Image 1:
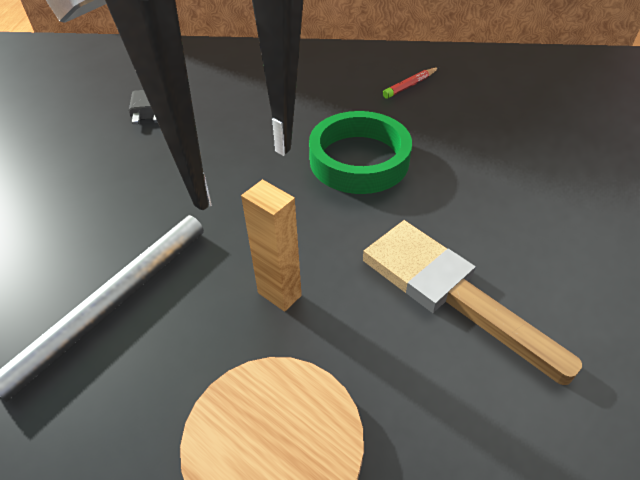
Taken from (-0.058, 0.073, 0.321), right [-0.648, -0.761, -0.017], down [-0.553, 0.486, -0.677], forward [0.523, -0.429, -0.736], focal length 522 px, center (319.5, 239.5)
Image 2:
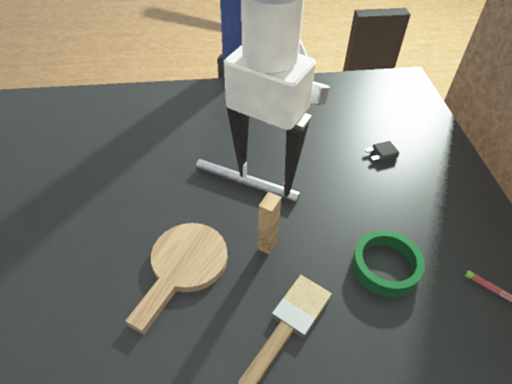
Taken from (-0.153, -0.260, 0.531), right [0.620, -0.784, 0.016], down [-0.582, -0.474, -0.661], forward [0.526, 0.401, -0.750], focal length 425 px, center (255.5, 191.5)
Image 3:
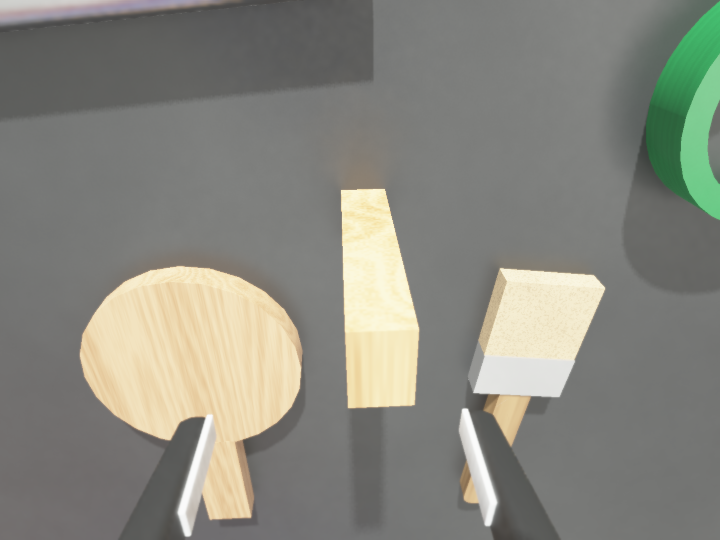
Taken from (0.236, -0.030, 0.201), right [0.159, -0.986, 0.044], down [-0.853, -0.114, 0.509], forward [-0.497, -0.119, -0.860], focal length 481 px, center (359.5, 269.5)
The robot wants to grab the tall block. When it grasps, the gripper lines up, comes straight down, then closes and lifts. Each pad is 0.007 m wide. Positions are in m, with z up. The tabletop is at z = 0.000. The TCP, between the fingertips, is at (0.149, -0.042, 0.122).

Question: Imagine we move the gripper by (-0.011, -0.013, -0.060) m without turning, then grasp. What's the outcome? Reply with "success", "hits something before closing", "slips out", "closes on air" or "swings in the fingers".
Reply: success

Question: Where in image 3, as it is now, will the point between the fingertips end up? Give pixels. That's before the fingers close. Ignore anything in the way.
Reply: (370, 314)
